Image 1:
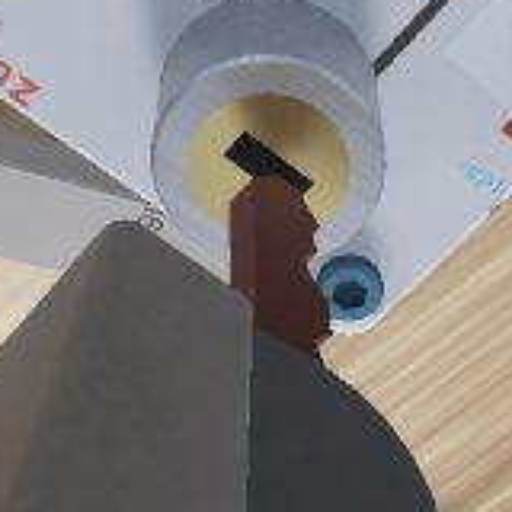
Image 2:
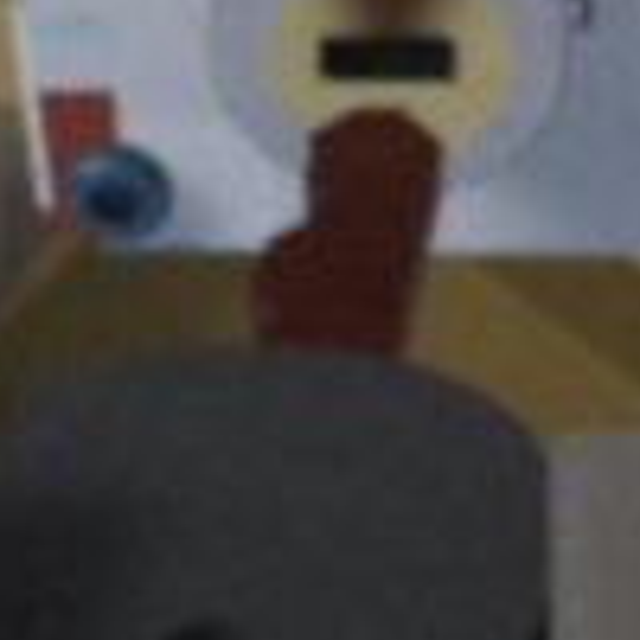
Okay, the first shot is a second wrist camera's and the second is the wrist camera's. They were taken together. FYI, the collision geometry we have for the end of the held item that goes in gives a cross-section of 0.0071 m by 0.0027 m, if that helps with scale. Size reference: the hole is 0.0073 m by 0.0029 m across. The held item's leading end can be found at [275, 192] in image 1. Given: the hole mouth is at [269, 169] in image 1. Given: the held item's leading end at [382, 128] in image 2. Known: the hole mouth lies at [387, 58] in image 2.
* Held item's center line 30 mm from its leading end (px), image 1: [291, 472]
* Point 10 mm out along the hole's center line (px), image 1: [268, 232]
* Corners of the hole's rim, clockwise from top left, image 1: [244, 129], [315, 183], [292, 207], [222, 154]
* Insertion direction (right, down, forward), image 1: [-0.06, -0.63, 0.78]
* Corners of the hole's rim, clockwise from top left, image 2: [315, 35], [457, 36], [458, 82], [318, 80]
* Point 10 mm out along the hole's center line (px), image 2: [375, 176]
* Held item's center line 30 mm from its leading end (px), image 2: [263, 532]
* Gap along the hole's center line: 5.0 mm
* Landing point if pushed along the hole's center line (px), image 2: [388, 71]
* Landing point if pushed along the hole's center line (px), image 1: [275, 162]
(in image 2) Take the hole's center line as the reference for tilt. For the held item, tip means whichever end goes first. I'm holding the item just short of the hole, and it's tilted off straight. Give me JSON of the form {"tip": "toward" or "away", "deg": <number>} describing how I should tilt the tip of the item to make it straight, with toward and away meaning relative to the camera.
{"tip": "toward", "deg": 3}
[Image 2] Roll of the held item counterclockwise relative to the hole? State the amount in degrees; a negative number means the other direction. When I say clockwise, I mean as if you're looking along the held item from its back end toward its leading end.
0
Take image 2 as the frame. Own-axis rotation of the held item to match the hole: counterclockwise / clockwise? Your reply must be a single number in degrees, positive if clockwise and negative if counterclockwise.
0
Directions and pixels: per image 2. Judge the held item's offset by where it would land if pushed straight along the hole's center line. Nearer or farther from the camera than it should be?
farther
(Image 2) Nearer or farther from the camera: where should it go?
nearer
